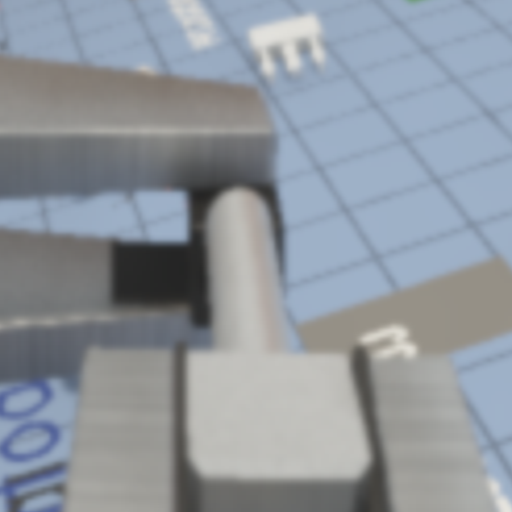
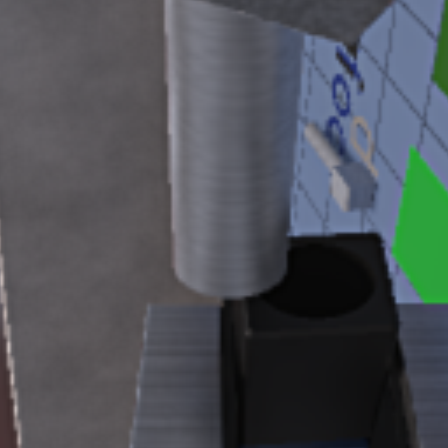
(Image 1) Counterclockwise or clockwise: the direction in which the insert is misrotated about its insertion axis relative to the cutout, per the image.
clockwise
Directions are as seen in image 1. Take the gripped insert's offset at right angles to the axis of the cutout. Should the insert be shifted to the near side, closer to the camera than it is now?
No
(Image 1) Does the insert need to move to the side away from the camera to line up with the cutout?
Yes
